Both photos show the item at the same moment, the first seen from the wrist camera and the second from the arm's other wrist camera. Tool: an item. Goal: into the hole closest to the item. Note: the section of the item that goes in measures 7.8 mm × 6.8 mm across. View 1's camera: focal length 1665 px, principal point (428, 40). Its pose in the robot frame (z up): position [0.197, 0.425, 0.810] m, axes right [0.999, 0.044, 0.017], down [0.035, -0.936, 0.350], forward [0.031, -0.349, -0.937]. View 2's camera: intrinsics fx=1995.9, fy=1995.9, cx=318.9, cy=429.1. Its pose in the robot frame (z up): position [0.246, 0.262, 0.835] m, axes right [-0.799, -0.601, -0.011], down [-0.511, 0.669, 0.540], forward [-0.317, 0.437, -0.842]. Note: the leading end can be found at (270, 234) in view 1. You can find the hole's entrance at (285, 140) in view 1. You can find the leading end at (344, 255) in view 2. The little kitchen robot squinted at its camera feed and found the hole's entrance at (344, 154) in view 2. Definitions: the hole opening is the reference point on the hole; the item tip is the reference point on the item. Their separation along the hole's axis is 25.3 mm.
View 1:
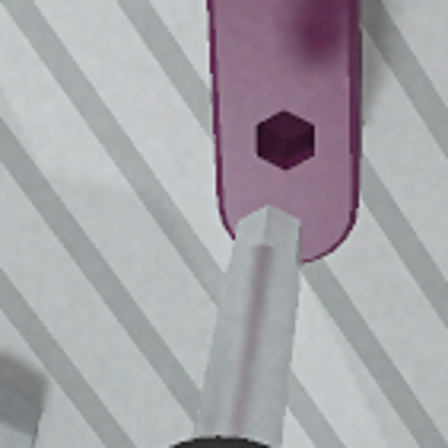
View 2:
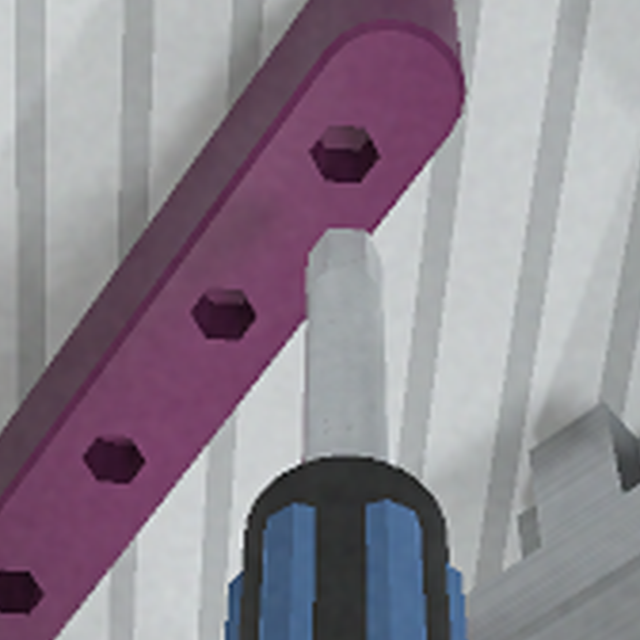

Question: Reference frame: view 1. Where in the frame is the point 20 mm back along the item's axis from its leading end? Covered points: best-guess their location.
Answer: (255, 328)
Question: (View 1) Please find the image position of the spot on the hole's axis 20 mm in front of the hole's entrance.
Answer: (273, 212)
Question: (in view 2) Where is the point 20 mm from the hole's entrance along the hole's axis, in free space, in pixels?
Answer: (344, 232)
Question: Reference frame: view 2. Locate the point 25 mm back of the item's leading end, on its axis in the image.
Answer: (345, 377)
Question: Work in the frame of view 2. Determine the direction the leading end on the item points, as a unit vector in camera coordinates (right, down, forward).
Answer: [0.01, -0.54, 0.84]
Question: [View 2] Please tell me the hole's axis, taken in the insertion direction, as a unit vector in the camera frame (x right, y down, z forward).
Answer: [0.01, -0.54, 0.84]
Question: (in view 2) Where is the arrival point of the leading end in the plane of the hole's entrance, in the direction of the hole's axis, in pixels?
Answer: (344, 154)
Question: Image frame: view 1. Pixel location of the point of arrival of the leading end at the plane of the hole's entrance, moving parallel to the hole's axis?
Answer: (284, 140)
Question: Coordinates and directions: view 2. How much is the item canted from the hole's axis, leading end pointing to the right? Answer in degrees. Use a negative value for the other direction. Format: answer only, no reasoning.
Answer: 0
